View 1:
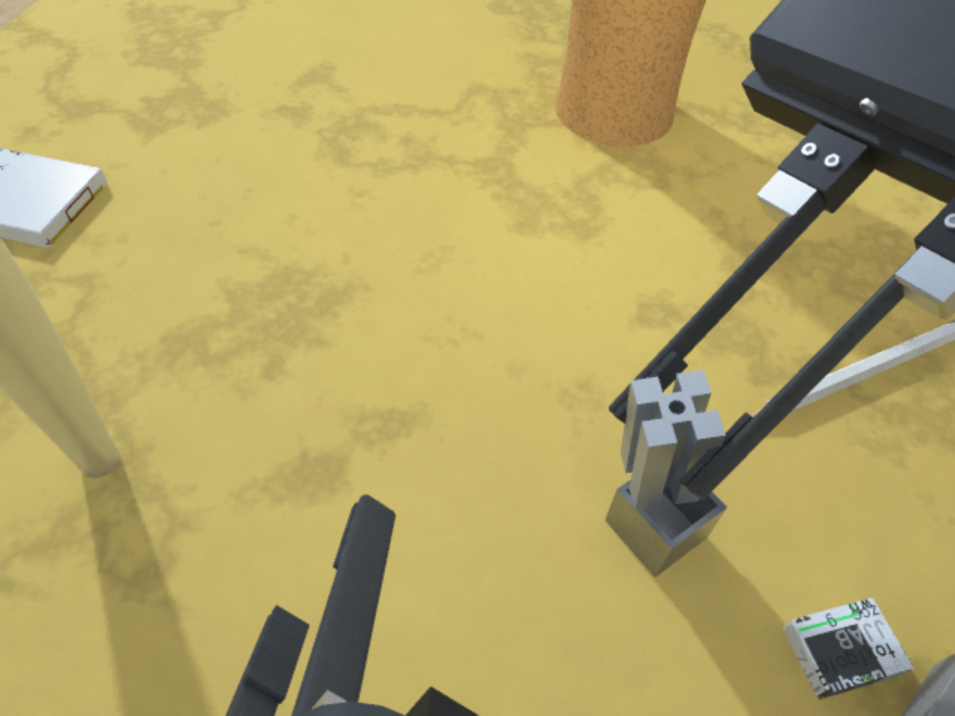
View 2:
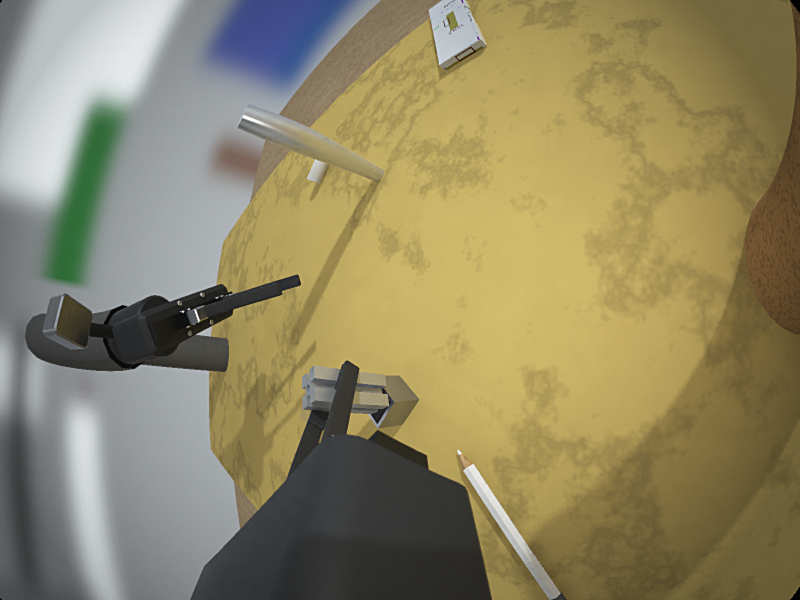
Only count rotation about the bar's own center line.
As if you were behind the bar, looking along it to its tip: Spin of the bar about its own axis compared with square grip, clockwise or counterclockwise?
clockwise

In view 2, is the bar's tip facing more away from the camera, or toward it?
away

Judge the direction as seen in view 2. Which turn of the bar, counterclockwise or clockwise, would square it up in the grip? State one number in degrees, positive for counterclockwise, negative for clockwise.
26
